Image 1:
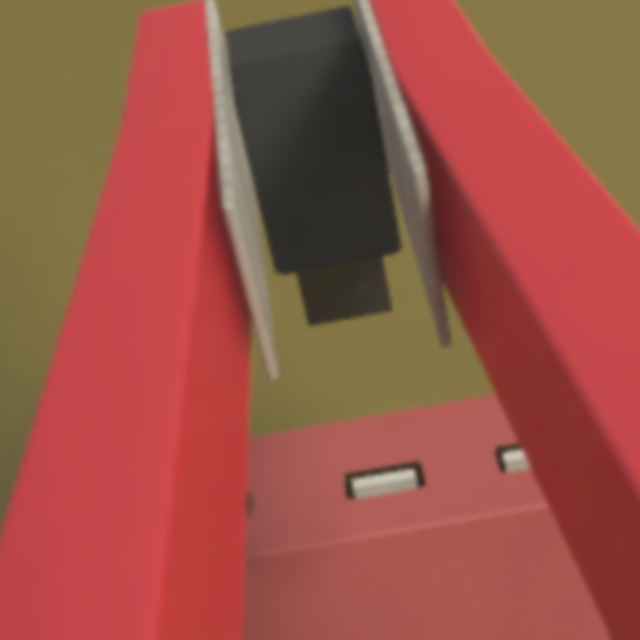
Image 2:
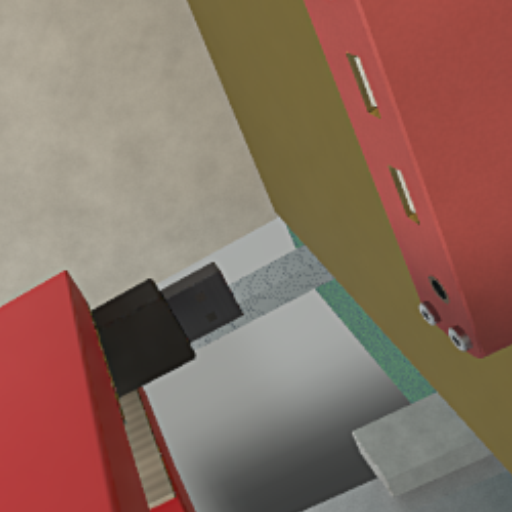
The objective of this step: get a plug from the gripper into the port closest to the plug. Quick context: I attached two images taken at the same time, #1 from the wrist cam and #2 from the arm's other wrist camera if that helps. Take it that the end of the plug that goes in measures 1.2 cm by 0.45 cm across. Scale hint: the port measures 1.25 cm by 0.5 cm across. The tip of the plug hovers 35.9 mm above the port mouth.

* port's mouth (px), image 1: [383, 480]
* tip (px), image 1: [348, 308]
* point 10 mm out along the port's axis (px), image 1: [374, 435]
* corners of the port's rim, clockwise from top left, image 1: [341, 473], [420, 459], [427, 486], [346, 500]
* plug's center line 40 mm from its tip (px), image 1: [299, 74]
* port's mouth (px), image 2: [404, 194]
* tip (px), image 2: [229, 288]
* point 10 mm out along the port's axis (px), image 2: [353, 222]
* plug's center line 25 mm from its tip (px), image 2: [118, 347]
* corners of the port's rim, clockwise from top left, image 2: [387, 163], [401, 171], [420, 225], [406, 216]
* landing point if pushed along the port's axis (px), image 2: [404, 194]
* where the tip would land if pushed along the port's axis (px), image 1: [384, 480]

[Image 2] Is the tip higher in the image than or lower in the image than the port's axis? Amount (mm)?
0 mm
